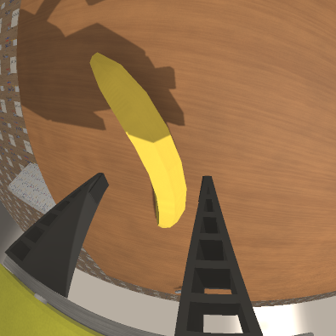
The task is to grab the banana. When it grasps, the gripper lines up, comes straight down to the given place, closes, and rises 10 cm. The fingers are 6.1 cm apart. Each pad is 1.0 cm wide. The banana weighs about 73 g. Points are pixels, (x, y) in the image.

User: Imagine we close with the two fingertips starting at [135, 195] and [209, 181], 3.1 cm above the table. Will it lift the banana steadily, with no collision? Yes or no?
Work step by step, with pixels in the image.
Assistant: Way in: clear.
Between the pads: nothing. They close 0.6 cm short of it.
Answer: No
